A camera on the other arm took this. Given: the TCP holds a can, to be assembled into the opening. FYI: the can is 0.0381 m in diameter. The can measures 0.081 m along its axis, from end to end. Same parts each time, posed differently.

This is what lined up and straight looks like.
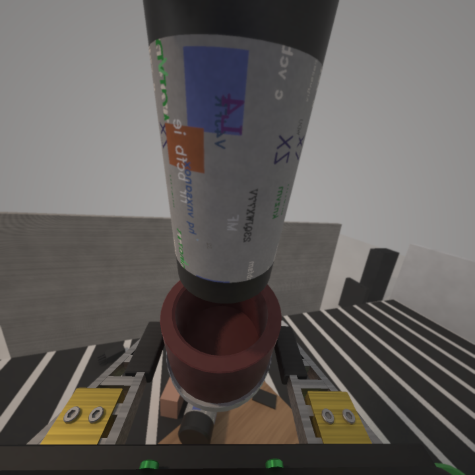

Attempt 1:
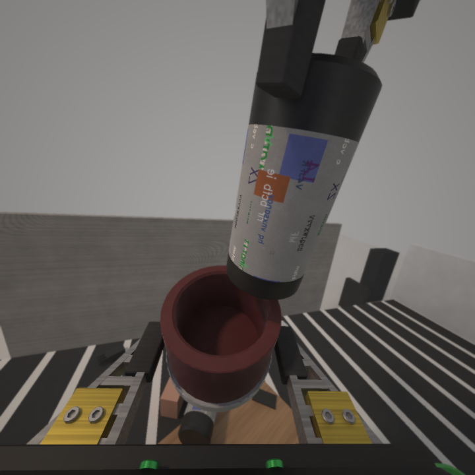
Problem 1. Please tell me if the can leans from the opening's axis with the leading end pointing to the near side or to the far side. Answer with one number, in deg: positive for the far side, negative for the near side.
-6
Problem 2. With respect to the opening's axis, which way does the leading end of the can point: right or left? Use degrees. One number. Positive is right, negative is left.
-3

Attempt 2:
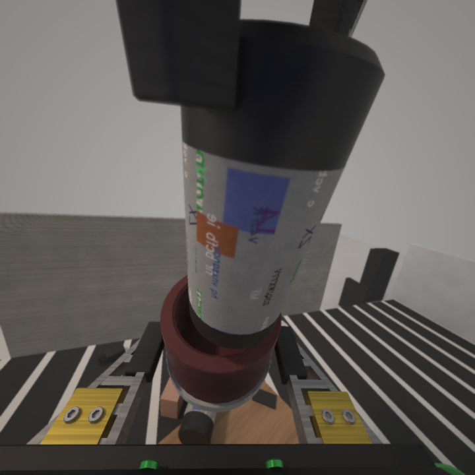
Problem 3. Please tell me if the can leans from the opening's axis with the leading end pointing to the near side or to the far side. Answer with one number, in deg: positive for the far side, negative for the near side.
2
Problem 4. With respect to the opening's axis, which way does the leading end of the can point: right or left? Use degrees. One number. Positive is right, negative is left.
-2

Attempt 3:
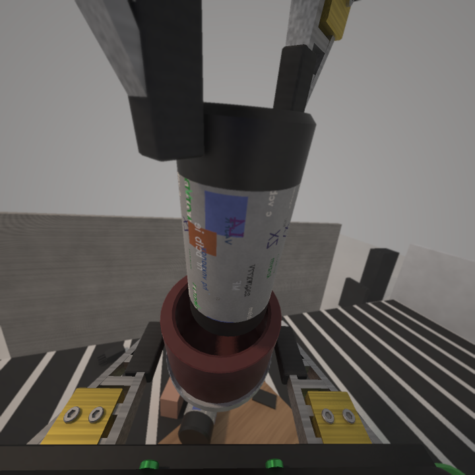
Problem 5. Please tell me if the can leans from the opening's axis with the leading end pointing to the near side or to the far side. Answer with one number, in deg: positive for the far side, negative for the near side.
0
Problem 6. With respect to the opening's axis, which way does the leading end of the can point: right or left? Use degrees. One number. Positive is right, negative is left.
0

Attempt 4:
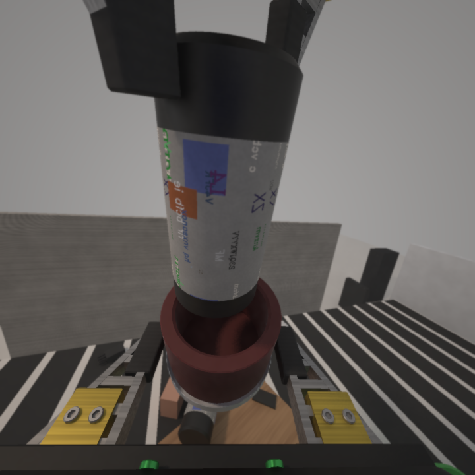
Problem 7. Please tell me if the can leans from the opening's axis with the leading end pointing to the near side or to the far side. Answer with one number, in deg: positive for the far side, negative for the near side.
-2
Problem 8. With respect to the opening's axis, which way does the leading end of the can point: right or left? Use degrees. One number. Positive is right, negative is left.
-1

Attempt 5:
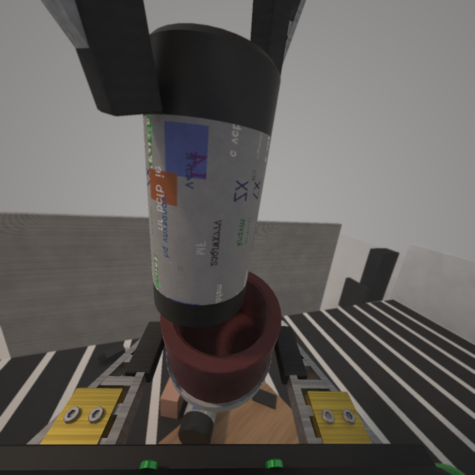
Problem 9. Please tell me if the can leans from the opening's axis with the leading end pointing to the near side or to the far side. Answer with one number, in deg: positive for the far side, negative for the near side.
-11
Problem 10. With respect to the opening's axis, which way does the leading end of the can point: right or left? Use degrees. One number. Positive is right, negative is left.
-3

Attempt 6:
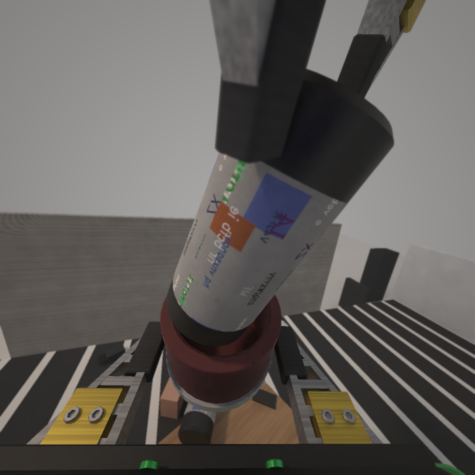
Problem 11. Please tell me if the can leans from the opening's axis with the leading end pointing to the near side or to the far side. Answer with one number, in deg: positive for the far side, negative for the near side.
-1
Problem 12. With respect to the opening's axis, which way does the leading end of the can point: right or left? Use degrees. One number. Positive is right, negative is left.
-20

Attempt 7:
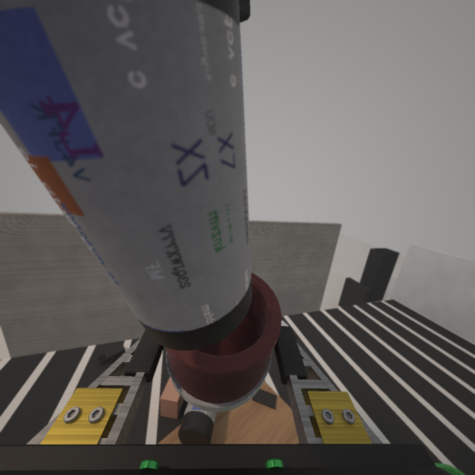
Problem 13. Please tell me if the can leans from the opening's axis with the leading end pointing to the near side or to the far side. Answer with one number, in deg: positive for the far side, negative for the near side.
1
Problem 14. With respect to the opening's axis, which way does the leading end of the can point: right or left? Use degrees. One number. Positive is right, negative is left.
9
